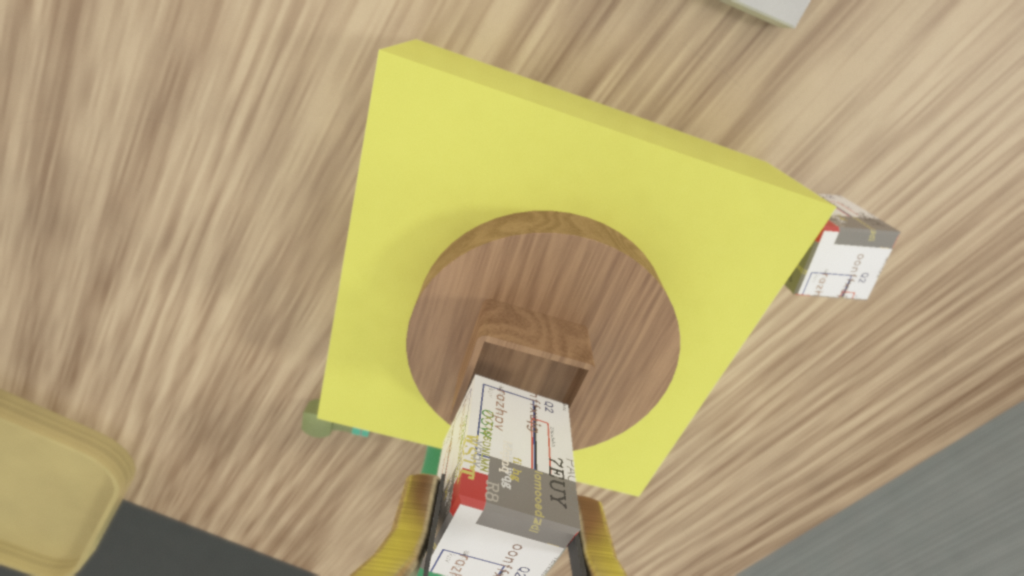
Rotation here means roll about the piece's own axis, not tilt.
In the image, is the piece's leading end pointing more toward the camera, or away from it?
away
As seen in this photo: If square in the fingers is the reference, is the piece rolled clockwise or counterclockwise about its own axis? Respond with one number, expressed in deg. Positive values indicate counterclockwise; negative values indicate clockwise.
-12
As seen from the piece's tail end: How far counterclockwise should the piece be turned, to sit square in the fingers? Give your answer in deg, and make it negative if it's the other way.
12
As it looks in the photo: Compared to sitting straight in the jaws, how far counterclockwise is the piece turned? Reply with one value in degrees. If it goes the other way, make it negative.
-12
